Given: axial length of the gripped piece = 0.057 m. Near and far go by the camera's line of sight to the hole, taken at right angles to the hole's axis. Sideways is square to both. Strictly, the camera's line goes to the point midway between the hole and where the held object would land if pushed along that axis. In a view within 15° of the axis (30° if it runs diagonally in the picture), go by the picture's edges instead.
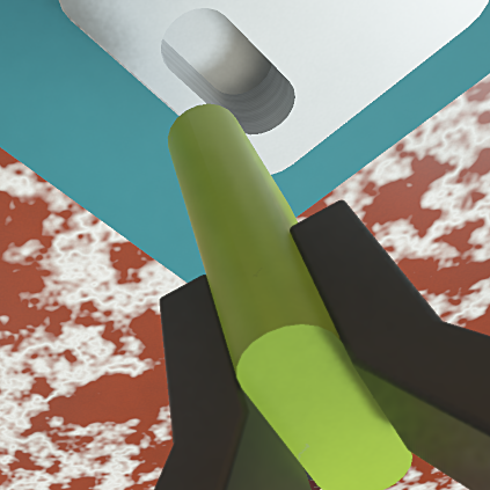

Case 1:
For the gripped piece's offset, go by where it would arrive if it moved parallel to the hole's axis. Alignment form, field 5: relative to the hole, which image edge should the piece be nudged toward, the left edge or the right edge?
Right edge
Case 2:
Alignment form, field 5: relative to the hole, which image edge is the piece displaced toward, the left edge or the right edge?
Left edge
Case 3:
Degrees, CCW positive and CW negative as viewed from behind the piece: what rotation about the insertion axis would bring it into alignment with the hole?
12°
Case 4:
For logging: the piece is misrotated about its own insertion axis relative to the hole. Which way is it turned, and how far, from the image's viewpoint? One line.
clockwise 12 degrees
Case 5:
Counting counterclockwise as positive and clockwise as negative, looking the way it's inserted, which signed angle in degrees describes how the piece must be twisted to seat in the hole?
12°
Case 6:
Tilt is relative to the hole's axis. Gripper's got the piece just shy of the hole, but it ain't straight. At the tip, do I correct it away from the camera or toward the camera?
Toward
